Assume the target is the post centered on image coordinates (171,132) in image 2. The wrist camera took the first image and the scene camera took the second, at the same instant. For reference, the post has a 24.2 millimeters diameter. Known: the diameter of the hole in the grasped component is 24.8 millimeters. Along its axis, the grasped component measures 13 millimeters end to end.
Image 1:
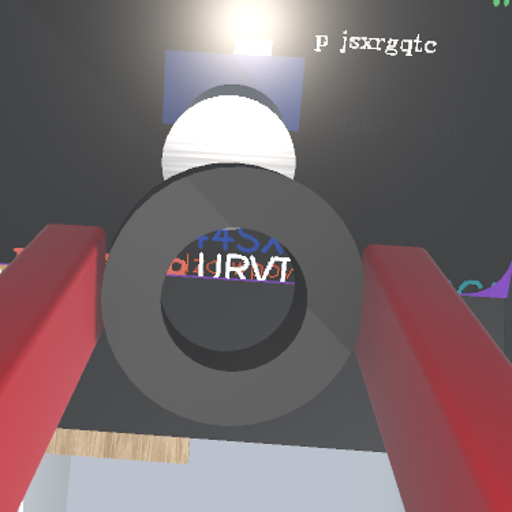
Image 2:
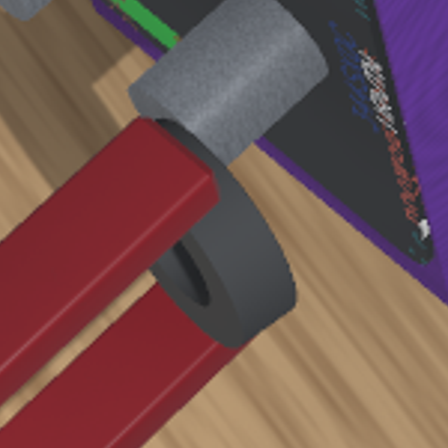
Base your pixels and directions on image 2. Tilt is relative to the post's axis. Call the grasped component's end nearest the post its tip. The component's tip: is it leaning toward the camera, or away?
away
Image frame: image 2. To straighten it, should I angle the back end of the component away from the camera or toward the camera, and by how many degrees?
Away from the camera, 3 degrees
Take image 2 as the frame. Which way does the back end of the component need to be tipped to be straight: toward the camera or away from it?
The back end needs to be tipped away from the camera.
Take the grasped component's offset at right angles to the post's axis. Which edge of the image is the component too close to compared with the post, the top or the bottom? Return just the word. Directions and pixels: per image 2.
bottom
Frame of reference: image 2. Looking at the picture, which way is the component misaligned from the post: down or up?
Down
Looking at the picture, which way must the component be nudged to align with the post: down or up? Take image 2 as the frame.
Up
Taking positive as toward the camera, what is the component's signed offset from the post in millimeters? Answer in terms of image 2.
+11 mm
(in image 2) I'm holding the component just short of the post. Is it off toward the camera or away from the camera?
It's off toward the camera.
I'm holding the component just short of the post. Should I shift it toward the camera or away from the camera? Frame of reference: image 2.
I should shift it away from the camera.
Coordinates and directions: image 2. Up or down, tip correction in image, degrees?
Up 8°
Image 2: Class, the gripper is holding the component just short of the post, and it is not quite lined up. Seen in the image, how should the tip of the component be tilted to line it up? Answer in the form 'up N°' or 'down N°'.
up 8°
